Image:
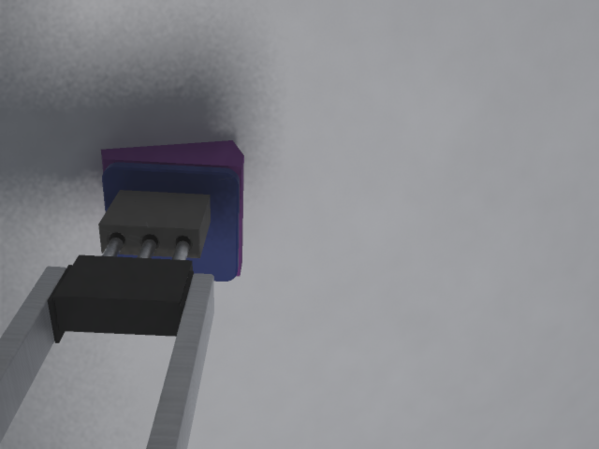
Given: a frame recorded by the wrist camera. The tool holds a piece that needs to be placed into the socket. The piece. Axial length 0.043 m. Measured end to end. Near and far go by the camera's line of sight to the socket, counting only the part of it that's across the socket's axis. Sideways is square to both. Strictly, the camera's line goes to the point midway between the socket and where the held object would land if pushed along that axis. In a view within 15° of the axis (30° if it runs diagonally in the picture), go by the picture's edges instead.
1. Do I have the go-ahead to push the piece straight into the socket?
Yes. It's lined up and straight, so push it straight in.
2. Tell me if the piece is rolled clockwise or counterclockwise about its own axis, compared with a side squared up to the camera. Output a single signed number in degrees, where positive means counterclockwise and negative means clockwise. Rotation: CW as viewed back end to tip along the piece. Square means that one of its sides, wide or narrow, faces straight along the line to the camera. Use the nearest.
23
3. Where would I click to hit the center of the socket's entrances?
(149,242)
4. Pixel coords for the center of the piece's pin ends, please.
(149,245)
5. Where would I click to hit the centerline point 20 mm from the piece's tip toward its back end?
(136,274)
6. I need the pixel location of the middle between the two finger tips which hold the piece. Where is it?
(133,288)
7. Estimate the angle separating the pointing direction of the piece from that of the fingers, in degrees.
2°
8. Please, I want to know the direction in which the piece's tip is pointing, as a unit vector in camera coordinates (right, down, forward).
[0.00, -0.47, 0.89]
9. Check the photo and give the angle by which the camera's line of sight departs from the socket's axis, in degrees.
32°
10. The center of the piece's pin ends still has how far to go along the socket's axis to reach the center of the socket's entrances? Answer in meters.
0.0021 m
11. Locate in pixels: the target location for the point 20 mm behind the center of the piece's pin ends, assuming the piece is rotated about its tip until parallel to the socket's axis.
(136,274)
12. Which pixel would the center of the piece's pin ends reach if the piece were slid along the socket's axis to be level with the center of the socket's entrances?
(151,242)
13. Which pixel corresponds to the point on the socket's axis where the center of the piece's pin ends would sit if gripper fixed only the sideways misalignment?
(148,244)
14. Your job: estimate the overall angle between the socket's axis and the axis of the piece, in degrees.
0°
